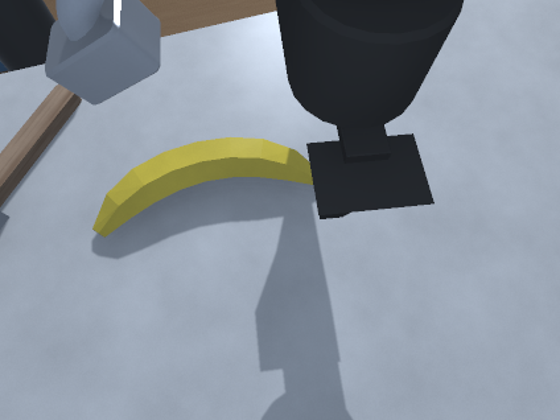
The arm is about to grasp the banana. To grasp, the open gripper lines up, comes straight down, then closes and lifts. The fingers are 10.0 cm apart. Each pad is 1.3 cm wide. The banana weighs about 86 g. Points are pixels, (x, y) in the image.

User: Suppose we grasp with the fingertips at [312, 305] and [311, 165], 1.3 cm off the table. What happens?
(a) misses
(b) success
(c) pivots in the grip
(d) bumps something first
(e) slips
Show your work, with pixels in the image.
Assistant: Way in: a finger hits the banana at [303, 160].
Answer: d
